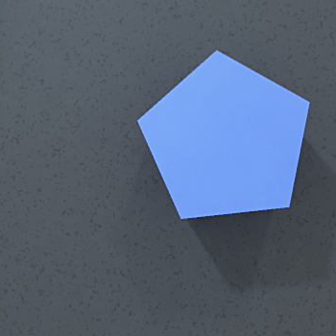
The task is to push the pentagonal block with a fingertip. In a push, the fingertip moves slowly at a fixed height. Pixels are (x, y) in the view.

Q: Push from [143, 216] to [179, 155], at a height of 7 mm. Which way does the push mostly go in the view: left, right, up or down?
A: up

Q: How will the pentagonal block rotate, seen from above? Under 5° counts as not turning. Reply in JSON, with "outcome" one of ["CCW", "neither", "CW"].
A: {"outcome": "CW"}
